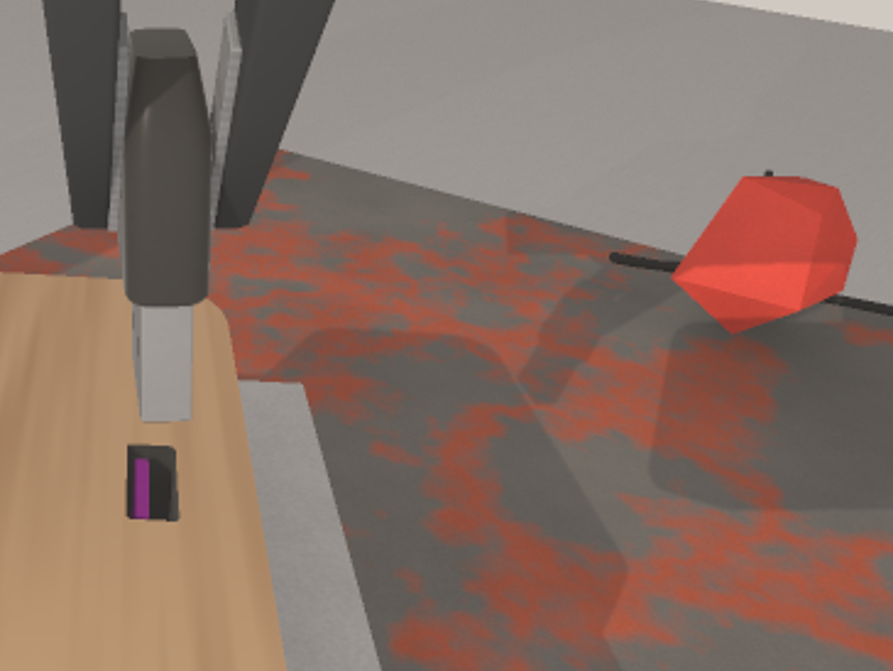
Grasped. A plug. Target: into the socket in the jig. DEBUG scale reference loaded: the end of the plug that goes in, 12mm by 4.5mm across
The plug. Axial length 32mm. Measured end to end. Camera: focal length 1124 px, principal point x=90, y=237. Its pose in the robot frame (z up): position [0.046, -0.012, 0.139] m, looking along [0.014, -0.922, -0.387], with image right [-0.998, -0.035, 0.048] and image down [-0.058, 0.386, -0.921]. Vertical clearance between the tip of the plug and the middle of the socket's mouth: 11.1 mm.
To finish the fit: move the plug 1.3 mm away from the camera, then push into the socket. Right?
No. Swing the plug's rear end 4° right, pivoting on its tip. Turn it 4° clockwise, as seen from its rear end. Then make that move, and push it straight in.
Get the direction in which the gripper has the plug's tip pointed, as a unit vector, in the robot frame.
[-0.07, 0.00, -1.00]
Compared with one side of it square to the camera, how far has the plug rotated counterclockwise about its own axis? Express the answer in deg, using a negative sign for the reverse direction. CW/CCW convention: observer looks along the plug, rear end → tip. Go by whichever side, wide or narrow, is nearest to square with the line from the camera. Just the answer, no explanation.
5
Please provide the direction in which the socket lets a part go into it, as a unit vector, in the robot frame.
[0.00, 0.00, -1.00]
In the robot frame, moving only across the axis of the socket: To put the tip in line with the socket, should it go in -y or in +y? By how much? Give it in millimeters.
-y, 1.3 mm
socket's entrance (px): x=152, y=480
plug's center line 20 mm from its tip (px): x=161, y=184
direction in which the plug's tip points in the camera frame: [0.02, 0.92, 0.38]
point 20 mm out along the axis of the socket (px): x=167, y=295
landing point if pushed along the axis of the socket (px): x=152, y=488
